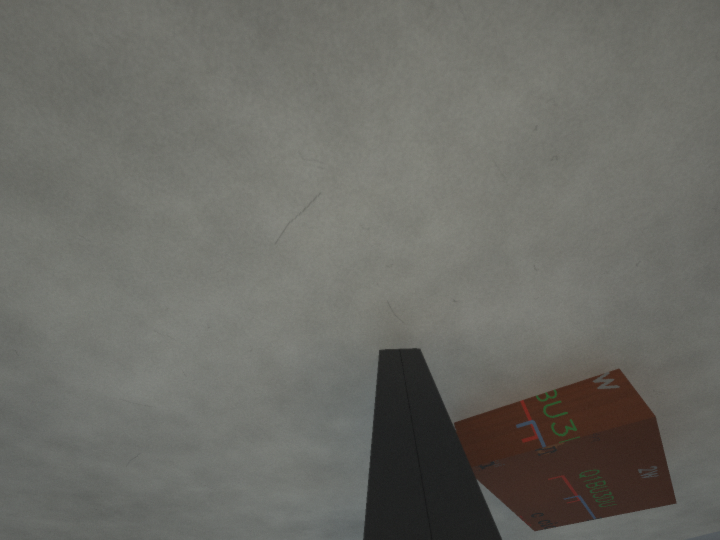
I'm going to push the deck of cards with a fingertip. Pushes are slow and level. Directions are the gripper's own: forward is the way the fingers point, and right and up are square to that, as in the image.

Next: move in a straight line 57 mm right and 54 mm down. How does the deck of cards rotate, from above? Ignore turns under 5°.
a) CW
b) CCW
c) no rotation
c
